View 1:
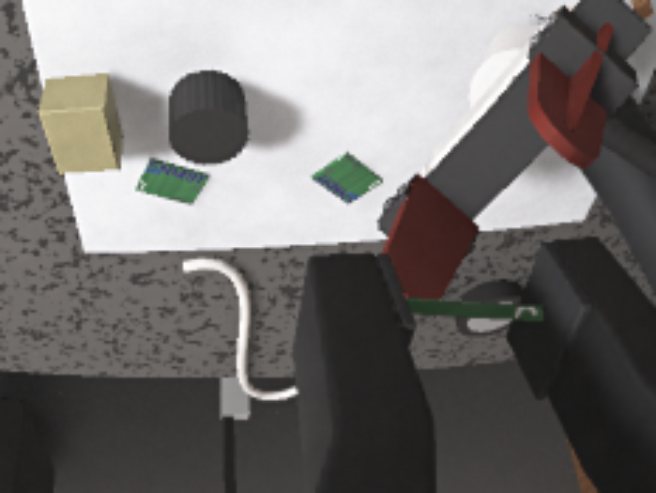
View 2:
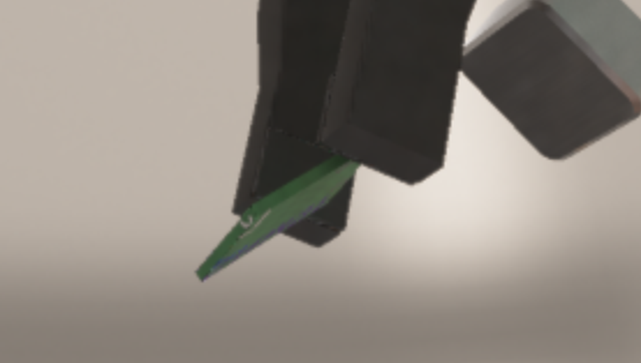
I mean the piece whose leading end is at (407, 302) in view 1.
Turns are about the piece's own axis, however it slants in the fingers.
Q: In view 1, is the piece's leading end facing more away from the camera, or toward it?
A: Away
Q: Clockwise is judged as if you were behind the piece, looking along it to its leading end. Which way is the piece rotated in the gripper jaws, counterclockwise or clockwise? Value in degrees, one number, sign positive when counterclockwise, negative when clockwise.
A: -8
